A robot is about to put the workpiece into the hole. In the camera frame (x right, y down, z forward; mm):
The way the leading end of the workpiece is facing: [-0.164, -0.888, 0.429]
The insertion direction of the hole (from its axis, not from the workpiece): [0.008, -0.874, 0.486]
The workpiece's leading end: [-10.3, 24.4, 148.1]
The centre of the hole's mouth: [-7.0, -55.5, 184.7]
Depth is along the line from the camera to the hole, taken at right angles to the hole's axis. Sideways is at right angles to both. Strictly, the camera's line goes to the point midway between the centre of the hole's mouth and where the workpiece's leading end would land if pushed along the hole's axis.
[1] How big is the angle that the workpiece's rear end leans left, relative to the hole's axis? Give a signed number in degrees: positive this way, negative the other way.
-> -10
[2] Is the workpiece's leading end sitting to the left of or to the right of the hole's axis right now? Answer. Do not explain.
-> Left
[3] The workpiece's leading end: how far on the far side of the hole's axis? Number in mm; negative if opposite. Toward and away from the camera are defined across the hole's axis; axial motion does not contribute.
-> 7.0
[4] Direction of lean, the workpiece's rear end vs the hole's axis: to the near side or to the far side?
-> Far side
